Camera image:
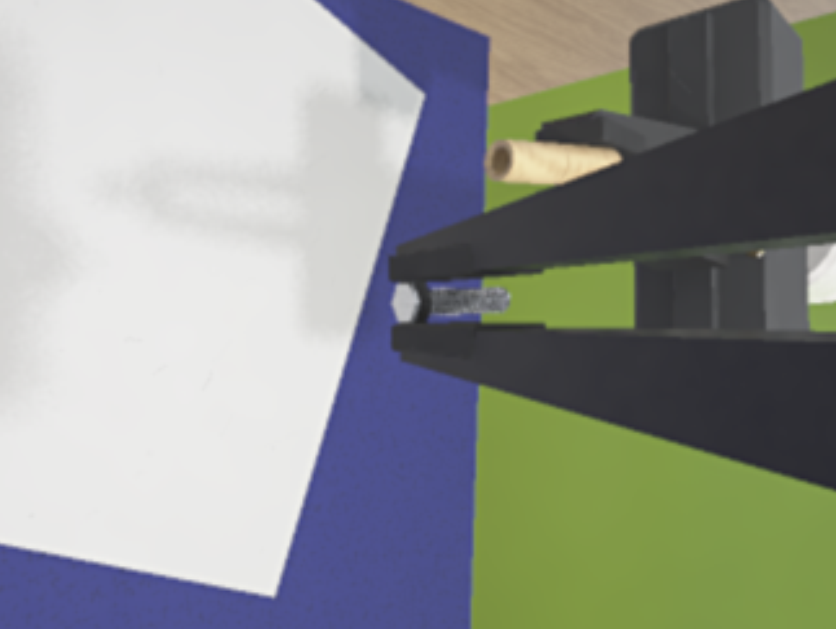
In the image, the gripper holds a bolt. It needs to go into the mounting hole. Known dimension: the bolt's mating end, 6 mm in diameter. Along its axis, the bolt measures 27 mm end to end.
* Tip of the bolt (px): x=502, y=299
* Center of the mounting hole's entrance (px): x=498, y=160
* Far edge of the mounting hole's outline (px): x=489, y=161
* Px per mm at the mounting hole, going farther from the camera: 3.0
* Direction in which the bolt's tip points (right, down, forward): [0.94, -0.04, 0.34]
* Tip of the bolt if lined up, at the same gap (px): x=492, y=160
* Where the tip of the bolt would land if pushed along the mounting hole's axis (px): x=508, y=299

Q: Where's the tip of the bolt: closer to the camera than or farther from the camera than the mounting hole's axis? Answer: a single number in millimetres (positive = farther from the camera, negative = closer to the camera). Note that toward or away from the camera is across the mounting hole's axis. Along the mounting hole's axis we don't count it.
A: -6.1

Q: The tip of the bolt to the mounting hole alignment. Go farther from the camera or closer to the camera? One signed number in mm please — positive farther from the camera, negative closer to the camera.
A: 6.1

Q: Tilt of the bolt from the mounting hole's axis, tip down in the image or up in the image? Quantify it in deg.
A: 0°

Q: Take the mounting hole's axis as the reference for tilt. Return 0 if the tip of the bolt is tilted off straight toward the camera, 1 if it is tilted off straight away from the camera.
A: 0
